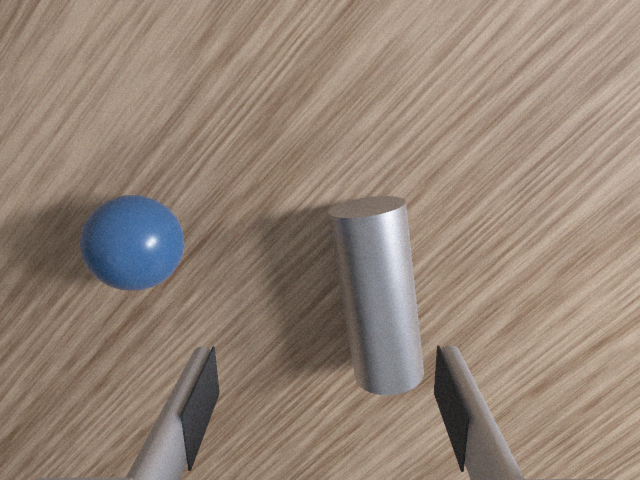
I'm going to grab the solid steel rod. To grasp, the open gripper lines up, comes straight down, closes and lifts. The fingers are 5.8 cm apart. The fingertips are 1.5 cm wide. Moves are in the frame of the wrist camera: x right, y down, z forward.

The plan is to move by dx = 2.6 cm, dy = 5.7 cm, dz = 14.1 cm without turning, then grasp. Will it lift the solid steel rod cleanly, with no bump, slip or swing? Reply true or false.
false

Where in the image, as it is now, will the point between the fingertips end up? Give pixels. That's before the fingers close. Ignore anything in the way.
[367, 395]

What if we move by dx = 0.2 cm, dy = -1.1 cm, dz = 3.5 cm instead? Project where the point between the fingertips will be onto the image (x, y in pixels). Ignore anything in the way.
[330, 307]

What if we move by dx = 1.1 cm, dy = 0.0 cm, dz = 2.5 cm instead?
[360, 347]

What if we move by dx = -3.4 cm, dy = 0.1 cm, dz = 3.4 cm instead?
[226, 342]

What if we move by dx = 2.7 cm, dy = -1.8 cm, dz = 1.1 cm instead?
[417, 298]

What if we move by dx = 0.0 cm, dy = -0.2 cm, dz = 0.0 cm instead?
[325, 360]

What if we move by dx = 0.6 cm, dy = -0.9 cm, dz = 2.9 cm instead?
[343, 315]
